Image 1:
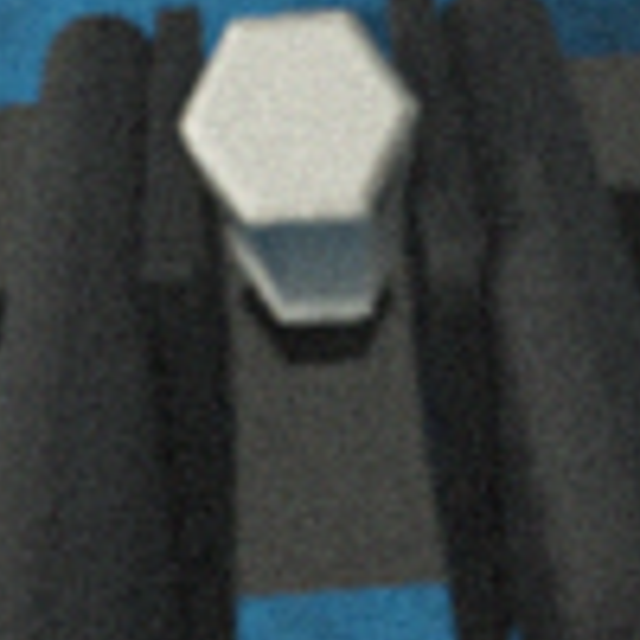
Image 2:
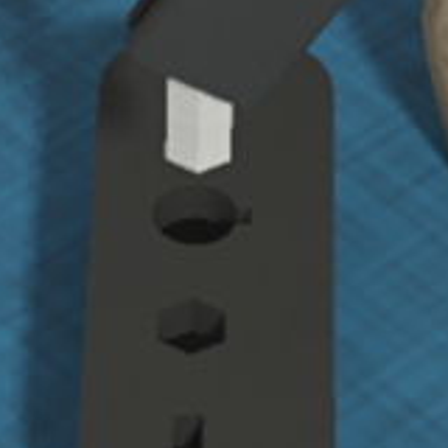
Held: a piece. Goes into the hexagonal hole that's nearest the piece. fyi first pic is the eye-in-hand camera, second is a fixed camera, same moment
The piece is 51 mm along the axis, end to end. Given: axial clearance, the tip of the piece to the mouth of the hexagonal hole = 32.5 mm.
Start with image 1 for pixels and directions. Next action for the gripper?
It's lined up and straight, so guide it straight in.

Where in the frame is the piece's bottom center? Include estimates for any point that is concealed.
(319, 247)

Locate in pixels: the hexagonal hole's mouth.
(319, 294)

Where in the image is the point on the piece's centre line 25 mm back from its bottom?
(311, 193)

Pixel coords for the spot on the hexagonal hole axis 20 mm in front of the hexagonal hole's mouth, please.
(317, 265)

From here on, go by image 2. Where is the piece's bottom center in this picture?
(198, 149)

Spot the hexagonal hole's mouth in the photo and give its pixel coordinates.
(191, 326)

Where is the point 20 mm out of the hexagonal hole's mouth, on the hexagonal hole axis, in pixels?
(194, 220)

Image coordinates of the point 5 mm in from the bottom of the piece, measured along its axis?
(199, 121)

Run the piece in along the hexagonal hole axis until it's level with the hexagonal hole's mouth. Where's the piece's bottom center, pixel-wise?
(193, 325)

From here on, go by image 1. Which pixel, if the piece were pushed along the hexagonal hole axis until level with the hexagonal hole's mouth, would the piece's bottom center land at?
(323, 297)
